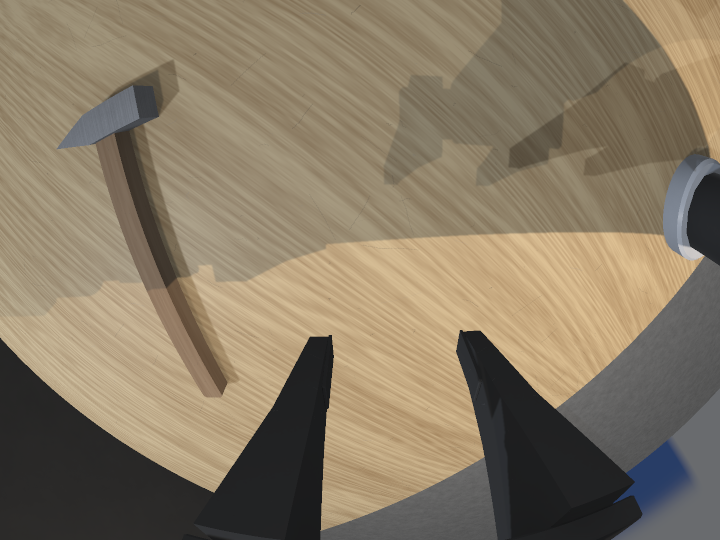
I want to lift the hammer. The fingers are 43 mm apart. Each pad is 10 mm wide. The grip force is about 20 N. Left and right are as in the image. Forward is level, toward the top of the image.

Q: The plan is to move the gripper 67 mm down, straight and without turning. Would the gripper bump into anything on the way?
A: No.

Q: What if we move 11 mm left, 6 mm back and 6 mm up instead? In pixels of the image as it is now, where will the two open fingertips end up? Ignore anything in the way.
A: (301, 367) and (428, 365)

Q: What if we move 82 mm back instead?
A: (341, 465) and (426, 462)

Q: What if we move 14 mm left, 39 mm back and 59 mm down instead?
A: (317, 332) and (395, 330)
